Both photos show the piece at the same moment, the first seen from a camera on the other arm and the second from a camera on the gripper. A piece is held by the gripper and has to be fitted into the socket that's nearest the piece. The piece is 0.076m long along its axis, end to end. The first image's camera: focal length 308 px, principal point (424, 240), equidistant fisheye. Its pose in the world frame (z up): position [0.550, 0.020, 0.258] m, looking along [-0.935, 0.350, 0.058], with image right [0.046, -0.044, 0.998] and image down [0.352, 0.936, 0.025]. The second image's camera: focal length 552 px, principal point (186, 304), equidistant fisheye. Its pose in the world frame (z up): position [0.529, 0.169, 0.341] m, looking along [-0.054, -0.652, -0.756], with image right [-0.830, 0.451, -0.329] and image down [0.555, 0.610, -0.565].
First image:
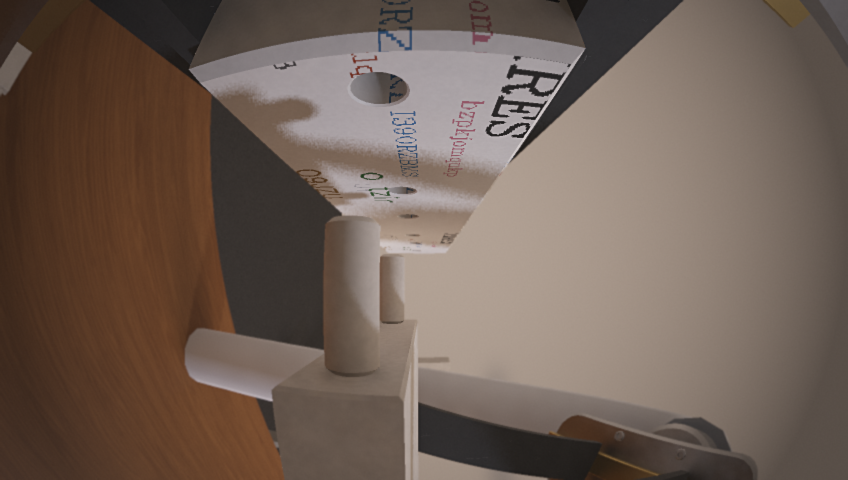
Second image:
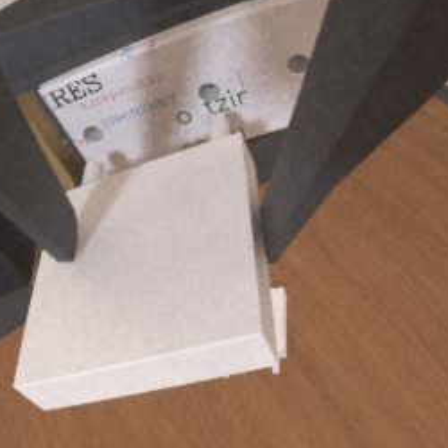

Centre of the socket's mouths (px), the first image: (394, 157)
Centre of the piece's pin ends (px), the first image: (380, 244)
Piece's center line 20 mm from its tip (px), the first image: (380, 364)
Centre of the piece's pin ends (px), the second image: (154, 144)
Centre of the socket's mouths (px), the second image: (149, 113)
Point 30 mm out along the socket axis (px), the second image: (143, 175)
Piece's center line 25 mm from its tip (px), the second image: (150, 202)
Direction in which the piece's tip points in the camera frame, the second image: [0.01, -0.79, 0.61]
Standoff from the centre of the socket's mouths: 14.4 mm
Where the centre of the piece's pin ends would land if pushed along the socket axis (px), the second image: (157, 117)
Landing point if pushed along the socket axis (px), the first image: (382, 161)
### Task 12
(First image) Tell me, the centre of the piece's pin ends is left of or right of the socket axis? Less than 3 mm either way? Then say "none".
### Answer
none
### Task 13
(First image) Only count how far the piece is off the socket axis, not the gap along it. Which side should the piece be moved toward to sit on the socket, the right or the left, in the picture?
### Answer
right
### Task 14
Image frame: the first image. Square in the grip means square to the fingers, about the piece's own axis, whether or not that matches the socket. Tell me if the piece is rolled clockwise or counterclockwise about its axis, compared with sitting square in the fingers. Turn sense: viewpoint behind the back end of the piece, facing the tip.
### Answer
Counterclockwise
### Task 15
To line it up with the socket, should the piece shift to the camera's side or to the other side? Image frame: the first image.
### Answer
the camera's side
